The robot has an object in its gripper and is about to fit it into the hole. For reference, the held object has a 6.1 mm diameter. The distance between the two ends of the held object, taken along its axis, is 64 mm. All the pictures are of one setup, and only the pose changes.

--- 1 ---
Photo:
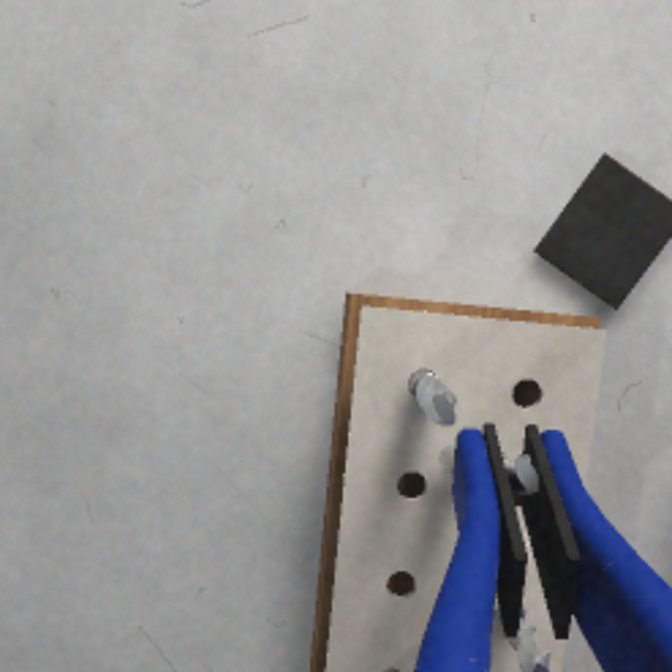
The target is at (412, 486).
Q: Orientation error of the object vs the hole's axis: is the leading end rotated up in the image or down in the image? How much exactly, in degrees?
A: 7° down
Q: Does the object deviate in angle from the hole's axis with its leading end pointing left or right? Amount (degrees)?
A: 4° left
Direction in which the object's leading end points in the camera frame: [-0.07, -0.01, 1.00]

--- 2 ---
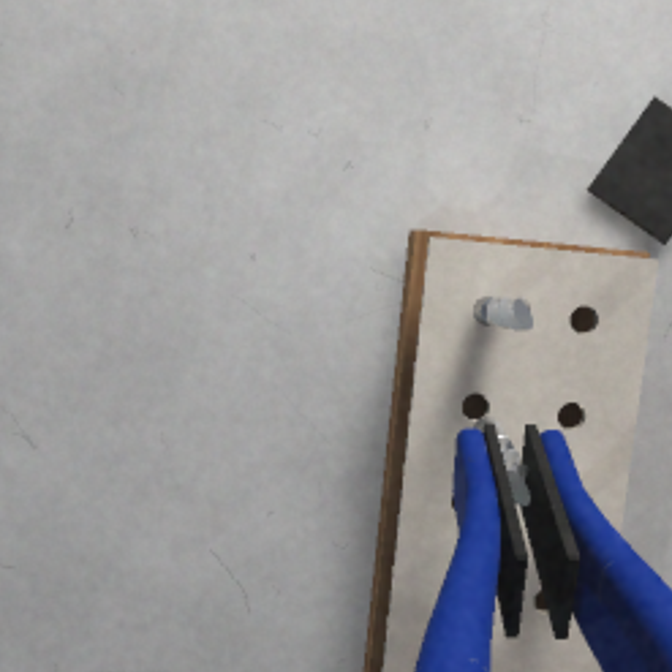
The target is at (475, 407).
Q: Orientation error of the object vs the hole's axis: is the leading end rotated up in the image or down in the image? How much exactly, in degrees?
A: 0°
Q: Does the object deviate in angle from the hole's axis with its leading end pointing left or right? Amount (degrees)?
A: 4° right
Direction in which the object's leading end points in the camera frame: [0.07, -0.14, 0.99]

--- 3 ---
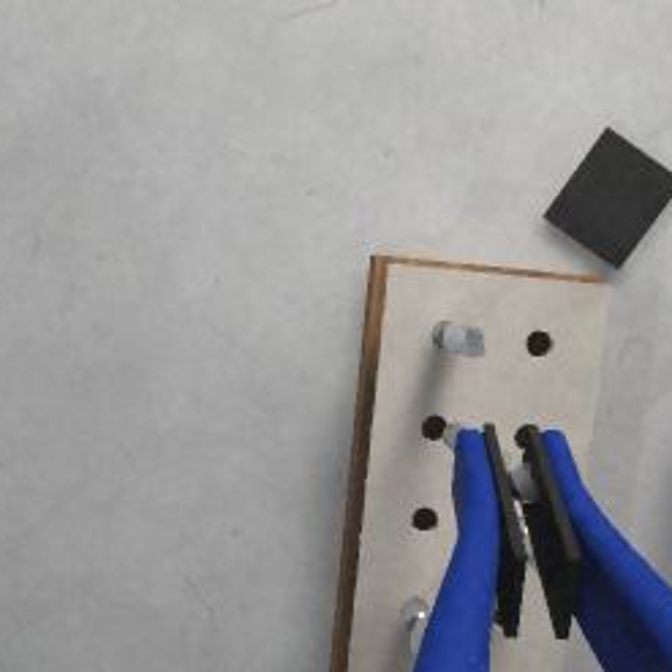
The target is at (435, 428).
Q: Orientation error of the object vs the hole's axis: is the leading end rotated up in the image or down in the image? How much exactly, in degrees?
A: 1° down
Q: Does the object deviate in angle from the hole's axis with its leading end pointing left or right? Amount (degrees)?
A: 2° left
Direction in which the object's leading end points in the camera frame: [-0.05, -0.12, 0.99]

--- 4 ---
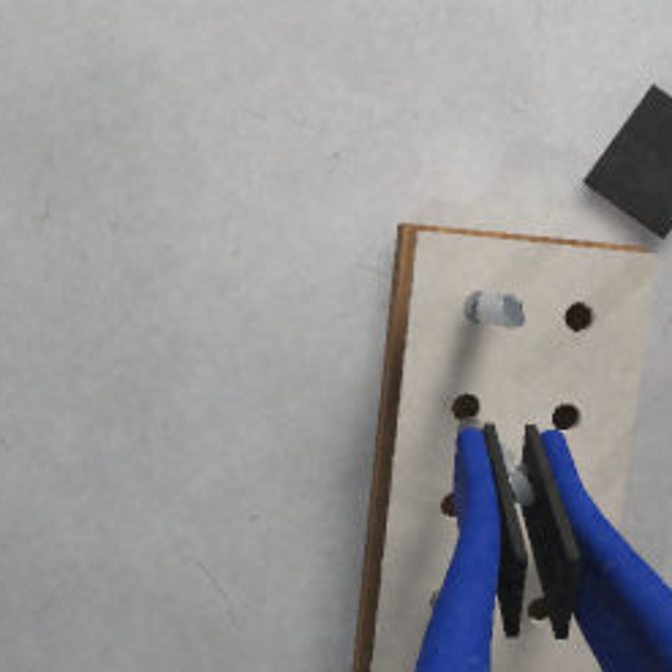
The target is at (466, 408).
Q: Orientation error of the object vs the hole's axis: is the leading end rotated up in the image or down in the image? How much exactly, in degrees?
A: 0°
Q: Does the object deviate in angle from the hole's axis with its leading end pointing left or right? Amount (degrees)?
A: 0°
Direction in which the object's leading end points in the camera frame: [0.00, -0.14, 0.99]
